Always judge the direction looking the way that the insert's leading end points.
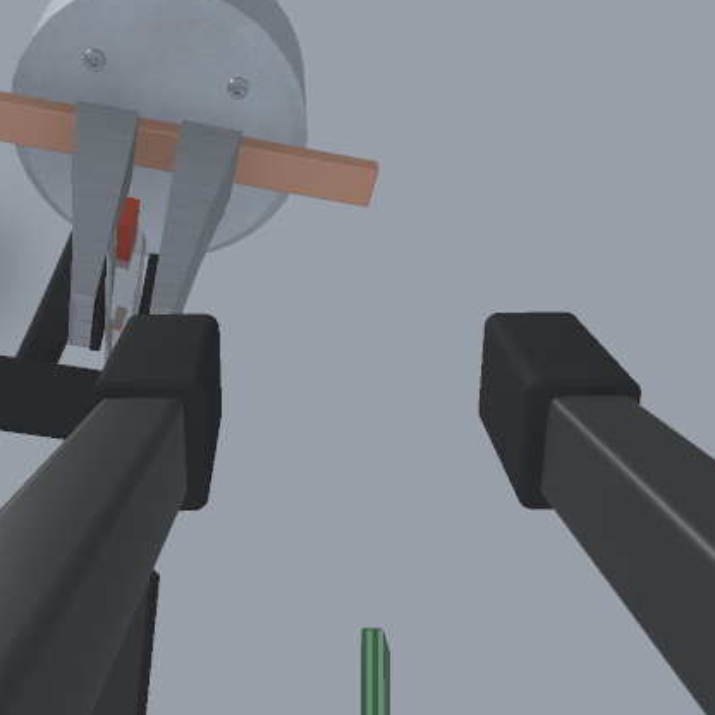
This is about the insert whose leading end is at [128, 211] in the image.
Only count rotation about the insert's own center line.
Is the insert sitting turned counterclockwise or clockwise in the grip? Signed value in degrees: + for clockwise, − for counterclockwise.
-6
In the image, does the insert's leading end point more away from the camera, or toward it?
Toward
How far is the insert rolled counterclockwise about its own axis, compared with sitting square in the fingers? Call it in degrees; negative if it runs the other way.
6
